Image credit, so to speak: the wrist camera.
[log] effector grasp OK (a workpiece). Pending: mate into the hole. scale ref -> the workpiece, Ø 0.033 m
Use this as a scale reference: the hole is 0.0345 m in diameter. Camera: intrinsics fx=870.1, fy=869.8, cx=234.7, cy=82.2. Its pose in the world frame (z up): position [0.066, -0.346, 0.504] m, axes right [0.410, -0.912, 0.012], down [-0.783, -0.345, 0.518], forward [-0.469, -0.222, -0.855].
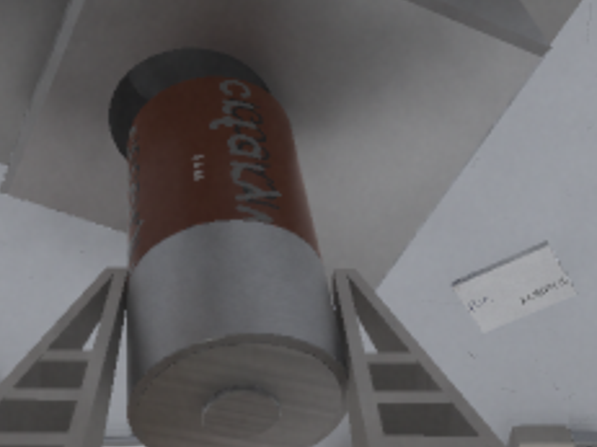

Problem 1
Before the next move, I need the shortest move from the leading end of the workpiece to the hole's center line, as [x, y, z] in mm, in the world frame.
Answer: [0.5, 4.2, 0.0]

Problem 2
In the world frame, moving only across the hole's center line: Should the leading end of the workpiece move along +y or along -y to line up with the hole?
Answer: +y
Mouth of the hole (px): x=192, y=121
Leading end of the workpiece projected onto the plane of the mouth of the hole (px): x=210, y=130
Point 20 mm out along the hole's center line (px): x=189, y=181

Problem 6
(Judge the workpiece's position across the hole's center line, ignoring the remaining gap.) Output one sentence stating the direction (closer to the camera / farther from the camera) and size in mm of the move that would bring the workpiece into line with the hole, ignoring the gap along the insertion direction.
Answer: Move it 2.0 mm closer to the camera.

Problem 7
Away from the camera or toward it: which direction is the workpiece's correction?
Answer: Toward the camera.
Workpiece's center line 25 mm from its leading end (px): x=220, y=230
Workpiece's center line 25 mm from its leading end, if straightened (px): x=208, y=223

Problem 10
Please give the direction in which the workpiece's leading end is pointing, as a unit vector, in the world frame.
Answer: [0.04, 0.11, -0.99]
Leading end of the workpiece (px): x=210, y=141
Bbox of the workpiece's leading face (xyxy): [128, 75, 291, 201]
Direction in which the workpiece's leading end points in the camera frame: [-0.09, -0.58, 0.81]
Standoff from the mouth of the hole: 4.2 mm
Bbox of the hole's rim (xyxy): [108, 48, 276, 187]

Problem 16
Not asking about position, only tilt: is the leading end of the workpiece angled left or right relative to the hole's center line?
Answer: Left

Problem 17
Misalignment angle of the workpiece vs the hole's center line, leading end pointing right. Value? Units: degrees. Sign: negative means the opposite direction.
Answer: -5

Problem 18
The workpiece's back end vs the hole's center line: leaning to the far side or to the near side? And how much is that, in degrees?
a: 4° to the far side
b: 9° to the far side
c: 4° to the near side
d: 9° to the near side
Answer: a

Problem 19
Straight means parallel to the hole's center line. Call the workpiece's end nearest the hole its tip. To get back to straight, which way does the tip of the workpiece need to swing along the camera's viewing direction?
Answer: Away from the camera
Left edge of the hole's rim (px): x=108, y=118

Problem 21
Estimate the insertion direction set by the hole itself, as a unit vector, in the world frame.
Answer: [0.00, 0.00, -1.00]
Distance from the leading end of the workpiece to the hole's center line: 4.3 mm
